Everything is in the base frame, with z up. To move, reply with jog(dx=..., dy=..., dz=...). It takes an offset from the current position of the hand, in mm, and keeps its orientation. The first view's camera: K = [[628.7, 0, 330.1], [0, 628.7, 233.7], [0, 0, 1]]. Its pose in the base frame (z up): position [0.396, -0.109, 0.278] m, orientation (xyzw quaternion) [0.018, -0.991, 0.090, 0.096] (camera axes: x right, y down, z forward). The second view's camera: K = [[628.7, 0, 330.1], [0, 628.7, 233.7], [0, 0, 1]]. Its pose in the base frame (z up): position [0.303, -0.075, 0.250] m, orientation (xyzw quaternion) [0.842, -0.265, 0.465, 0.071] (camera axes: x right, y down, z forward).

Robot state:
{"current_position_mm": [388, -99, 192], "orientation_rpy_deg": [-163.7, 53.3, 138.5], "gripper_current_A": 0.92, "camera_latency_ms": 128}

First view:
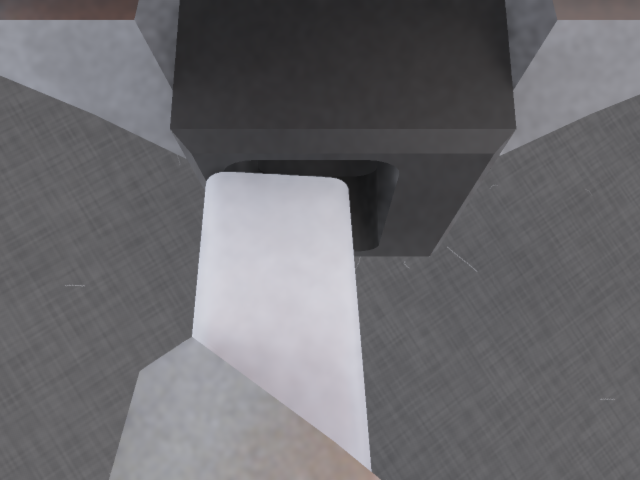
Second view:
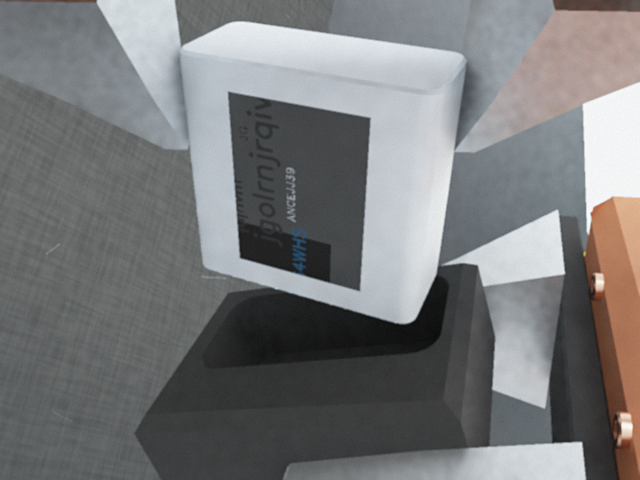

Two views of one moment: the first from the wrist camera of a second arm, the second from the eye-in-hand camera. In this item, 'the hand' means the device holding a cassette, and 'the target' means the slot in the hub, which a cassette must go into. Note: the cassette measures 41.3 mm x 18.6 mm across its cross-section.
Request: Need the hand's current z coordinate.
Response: 192 mm
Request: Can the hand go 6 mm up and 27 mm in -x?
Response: jog(dx=-27, dy=0, dz=6)
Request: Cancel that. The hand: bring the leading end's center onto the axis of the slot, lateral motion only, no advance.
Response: jog(dx=-7, dy=0, dz=2)
